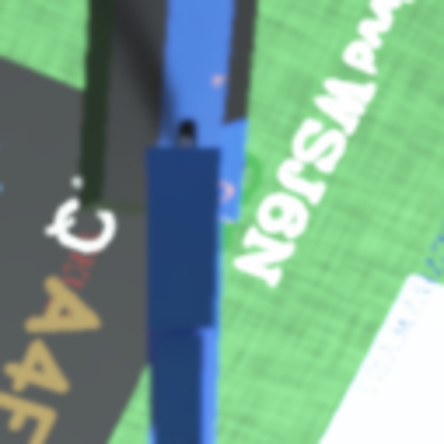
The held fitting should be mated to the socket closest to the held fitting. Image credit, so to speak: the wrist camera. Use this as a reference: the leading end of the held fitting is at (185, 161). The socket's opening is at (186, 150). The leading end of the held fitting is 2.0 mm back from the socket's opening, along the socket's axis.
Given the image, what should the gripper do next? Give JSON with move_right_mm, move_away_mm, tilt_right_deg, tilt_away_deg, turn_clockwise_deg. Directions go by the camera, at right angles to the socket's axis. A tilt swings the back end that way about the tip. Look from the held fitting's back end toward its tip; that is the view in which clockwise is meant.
{"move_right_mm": 0.1, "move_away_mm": -0.1, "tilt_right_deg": 0, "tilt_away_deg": 0, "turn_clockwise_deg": 5}
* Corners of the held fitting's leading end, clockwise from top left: (179, 137), (190, 137), (191, 184), (179, 184)
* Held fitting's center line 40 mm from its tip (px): (181, 386)
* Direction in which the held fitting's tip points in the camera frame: [0.00, -0.62, 0.79]
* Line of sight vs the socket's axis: 23°
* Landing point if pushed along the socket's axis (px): (185, 151)
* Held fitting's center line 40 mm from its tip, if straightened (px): (180, 384)
